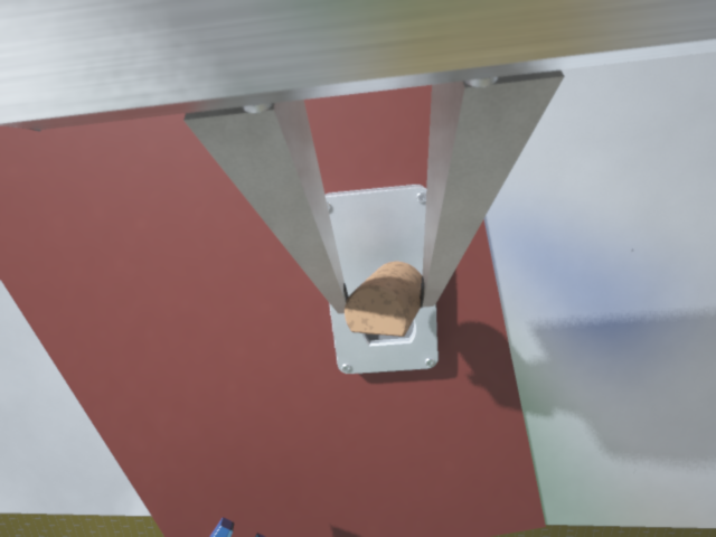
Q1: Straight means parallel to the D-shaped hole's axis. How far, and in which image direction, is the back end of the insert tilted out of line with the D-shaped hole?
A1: 19° to the left
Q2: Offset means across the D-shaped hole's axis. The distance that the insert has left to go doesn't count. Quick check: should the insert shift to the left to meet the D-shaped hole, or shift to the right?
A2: It should shift to the left.
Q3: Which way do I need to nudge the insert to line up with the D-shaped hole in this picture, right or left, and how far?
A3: Left, 9 mm
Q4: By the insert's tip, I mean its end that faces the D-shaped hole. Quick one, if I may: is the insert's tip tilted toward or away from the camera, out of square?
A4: Away
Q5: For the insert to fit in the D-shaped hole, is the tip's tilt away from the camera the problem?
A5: Yes
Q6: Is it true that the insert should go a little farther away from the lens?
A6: Yes
